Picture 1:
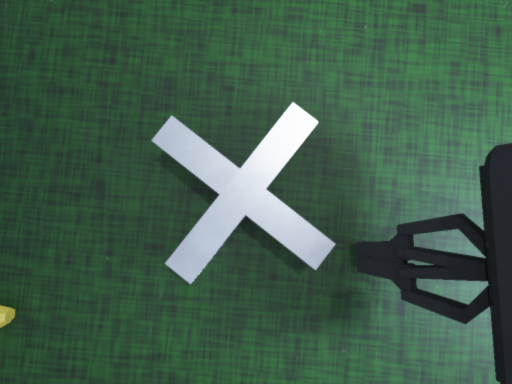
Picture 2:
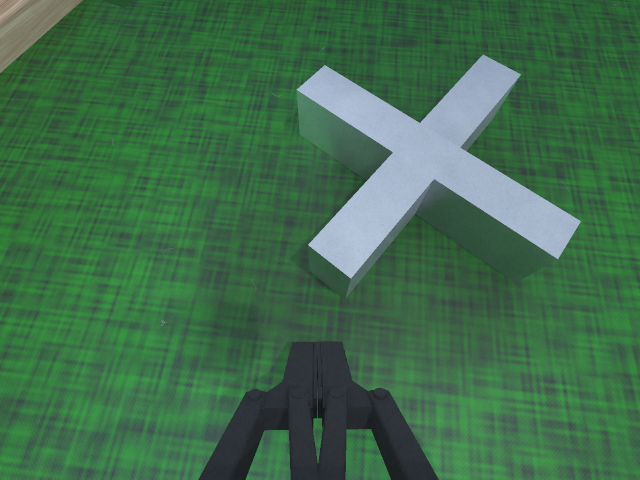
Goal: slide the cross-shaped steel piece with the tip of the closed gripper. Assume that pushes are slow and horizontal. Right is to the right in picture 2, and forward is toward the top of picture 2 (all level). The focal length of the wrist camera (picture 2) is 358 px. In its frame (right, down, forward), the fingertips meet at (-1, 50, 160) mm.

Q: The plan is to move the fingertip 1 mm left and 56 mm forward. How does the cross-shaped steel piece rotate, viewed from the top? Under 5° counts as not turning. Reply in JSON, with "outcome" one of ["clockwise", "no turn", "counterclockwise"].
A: {"outcome": "clockwise"}

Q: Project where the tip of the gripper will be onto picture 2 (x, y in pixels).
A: (315, 236)

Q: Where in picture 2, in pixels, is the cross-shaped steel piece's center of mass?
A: (417, 170)

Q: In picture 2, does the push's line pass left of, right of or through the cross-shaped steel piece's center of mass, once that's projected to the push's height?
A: Left of it
